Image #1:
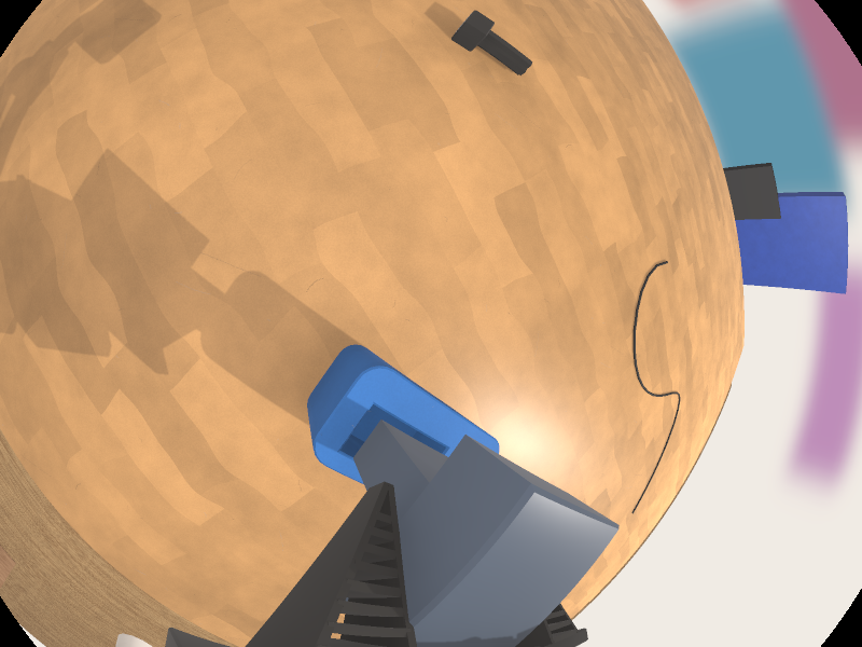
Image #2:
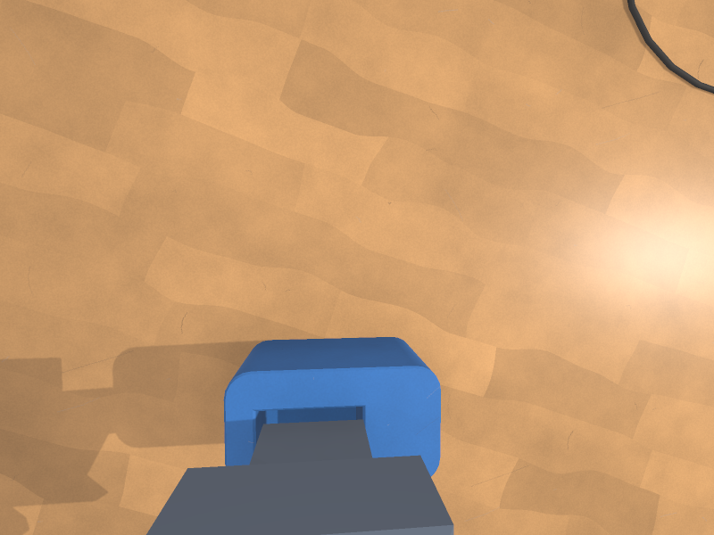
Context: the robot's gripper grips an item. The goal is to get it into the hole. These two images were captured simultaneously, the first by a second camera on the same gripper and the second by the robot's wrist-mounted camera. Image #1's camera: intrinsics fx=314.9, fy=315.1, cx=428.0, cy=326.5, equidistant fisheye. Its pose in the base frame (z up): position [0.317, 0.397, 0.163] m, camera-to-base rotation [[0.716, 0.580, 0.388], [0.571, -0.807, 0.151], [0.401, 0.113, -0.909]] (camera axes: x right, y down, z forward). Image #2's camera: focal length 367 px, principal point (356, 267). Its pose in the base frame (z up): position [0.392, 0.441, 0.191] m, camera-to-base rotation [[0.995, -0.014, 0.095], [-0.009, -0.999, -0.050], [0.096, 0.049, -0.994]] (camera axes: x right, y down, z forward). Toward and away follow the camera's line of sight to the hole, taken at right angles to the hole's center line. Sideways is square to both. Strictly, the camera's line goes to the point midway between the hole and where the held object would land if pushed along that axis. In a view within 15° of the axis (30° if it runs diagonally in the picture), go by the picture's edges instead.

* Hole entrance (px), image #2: (310, 439)
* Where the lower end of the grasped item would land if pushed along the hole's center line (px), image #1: (399, 453)
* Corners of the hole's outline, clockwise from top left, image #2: (255, 412), (363, 407), (363, 466), (256, 472)
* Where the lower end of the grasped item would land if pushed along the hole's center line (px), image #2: (314, 440)
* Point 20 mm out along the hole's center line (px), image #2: (308, 470)
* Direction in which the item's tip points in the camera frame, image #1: [-0.40, -0.11, 0.91]

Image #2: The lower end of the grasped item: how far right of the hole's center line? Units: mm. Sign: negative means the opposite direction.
2

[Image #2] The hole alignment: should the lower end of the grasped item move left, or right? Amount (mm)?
Left, 2 mm
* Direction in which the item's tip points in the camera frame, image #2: [-0.09, -0.04, 0.99]
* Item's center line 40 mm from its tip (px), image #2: (310, 525)
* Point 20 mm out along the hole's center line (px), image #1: (414, 475)
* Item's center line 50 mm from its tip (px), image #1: (463, 535)
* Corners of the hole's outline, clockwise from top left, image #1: (373, 404), (447, 448), (417, 488), (340, 451)
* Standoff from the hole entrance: 5 mm
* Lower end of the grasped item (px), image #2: (314, 446)
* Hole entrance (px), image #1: (397, 451)
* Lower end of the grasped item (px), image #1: (403, 458)
